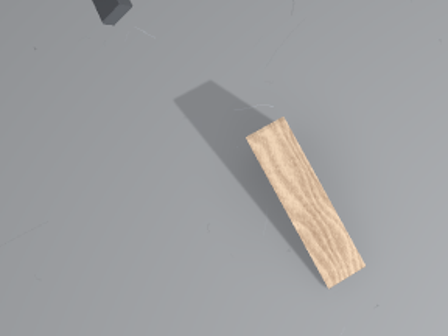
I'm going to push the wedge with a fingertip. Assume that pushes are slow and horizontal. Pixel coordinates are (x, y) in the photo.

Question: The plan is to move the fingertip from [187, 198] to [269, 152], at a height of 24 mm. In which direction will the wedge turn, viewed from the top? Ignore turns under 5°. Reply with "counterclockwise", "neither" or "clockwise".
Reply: clockwise
